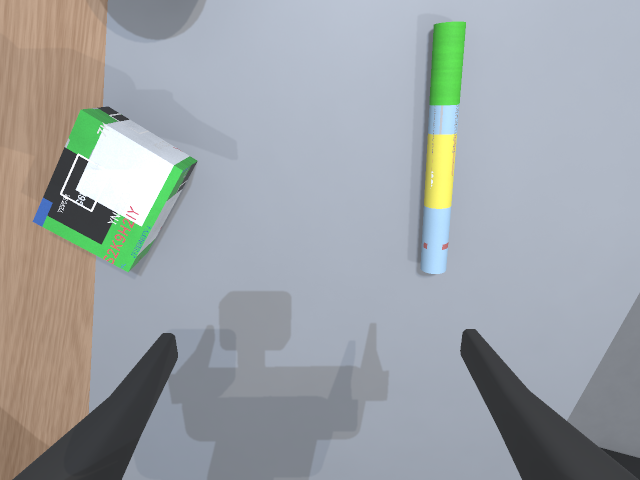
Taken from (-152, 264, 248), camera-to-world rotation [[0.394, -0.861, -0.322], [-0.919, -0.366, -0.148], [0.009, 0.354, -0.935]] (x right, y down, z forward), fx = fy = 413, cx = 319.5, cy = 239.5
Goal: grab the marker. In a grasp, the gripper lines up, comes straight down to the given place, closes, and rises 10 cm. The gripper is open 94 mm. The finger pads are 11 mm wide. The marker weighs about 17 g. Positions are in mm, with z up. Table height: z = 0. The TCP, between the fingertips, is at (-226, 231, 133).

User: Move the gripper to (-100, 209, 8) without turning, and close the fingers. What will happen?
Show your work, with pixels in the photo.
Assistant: Open fingertips: (361, 29) and (541, 28)
Their height above the table: 8 mm
Way in: clear.
The fingers overlap it by 8 mm from their tips.
Width at the pads: 15 mm
Once gripped, the pads press on it head-on.
Weight: about 17 g
Center of mass: (440, 158), 67 mm horizontally from the middle of where it's gripped
The pads can hold that.
Answer: It's held firmly, and lifts cleanly.
